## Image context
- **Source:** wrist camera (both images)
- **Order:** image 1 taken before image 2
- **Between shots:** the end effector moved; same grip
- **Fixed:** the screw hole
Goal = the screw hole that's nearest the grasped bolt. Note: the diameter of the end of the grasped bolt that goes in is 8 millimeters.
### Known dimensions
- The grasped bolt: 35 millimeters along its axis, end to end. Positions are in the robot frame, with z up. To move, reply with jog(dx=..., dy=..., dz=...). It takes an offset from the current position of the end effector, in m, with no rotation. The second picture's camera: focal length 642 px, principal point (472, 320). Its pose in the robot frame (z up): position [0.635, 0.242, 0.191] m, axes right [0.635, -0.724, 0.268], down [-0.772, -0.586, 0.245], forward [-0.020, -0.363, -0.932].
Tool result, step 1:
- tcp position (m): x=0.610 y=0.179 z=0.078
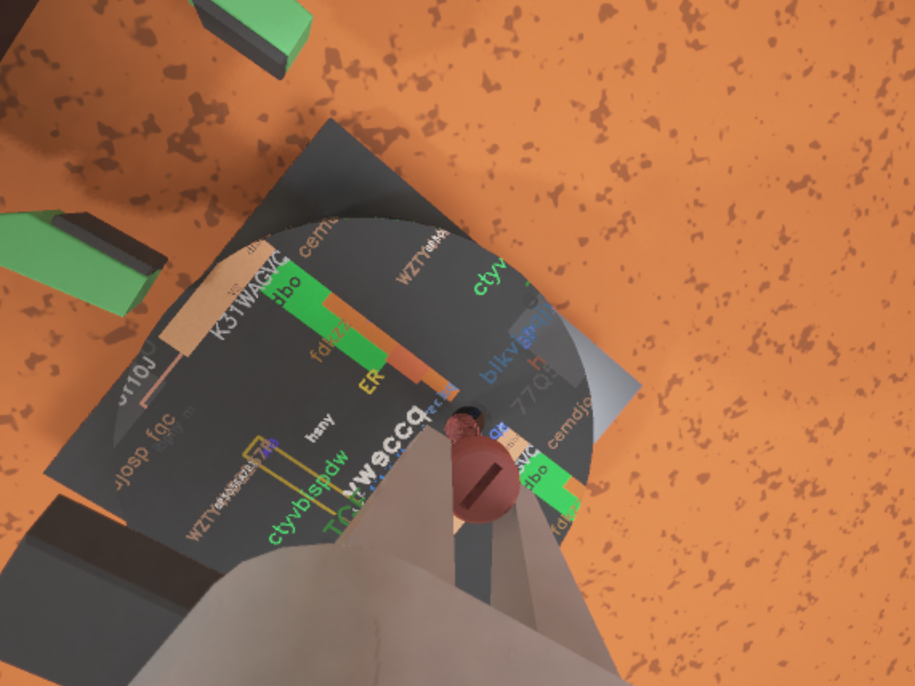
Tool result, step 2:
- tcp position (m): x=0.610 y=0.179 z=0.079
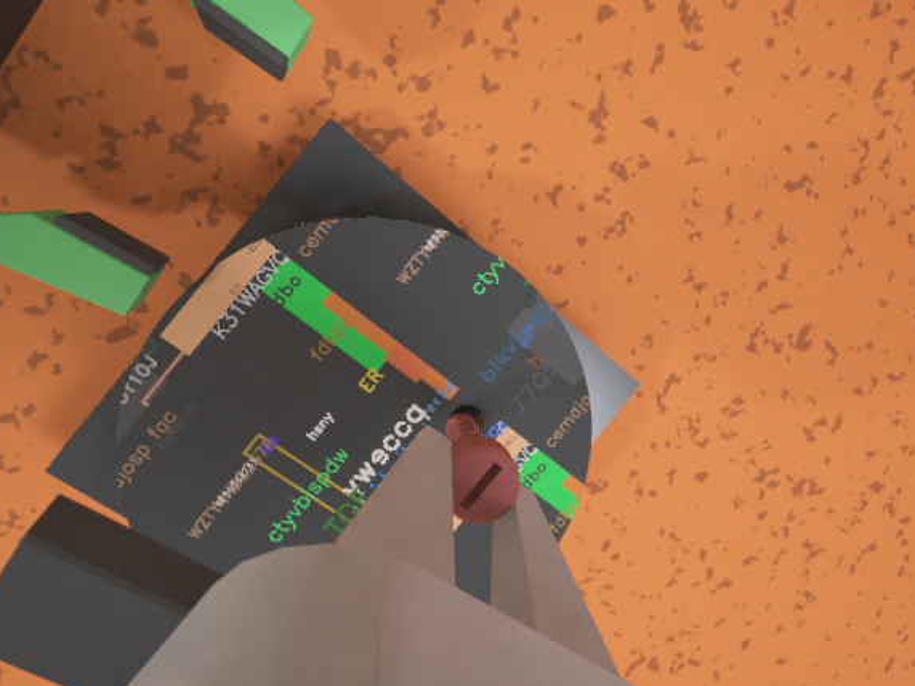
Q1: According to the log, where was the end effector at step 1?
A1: x=0.610 y=0.179 z=0.078
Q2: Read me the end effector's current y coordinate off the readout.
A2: 0.179 m
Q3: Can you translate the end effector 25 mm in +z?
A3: jog(dx=0.000, dy=0.000, dz=0.025)
